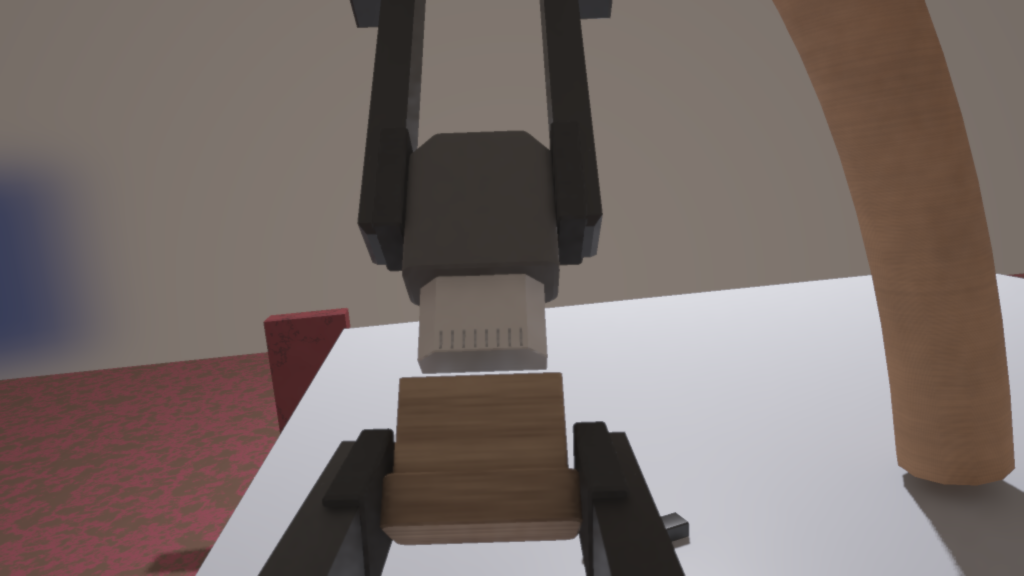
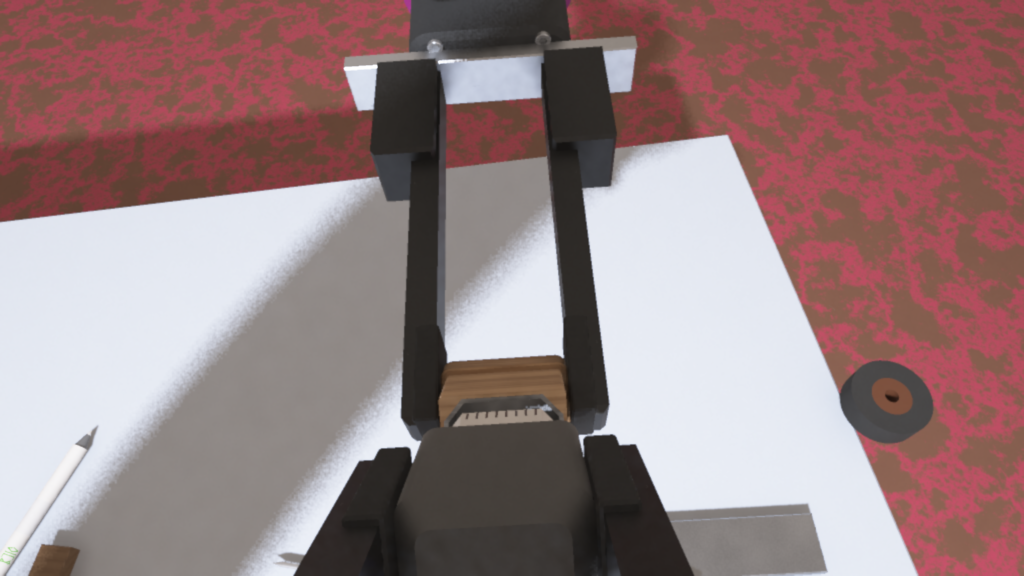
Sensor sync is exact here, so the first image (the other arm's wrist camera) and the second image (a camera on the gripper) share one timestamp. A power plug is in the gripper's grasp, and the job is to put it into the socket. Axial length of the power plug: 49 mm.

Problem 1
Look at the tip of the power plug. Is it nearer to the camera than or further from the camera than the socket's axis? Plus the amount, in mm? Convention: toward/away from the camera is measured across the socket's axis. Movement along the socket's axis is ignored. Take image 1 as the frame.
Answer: 0.0 mm
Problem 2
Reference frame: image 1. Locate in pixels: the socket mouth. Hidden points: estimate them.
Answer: (482, 390)
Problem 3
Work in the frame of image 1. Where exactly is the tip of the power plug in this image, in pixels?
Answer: (482, 361)
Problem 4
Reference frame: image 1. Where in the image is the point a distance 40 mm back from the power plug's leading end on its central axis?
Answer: (481, 184)
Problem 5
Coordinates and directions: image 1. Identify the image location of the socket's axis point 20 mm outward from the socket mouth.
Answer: (482, 290)
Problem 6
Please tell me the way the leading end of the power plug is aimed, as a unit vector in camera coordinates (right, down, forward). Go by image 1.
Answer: [0.03, 0.87, -0.50]
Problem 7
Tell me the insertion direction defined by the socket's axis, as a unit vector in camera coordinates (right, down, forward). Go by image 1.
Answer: [0.03, 0.87, -0.50]
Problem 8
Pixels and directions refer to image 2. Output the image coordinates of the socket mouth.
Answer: (504, 424)
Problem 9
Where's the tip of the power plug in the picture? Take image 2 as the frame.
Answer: (503, 433)
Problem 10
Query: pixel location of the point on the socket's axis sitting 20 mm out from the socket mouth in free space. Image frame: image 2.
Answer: (501, 462)
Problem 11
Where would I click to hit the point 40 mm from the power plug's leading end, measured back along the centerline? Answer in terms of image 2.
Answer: (497, 532)
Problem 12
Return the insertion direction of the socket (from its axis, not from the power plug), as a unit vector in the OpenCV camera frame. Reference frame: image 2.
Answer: [0.01, -0.15, 0.99]
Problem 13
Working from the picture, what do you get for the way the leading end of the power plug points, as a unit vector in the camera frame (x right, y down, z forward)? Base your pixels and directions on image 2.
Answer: [0.01, -0.15, 0.99]
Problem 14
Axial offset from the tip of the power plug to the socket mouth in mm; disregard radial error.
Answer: 5.4 mm
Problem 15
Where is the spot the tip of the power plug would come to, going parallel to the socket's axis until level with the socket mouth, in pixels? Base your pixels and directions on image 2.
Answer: (504, 424)
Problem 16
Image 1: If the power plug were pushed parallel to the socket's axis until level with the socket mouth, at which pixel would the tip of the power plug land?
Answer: (482, 390)
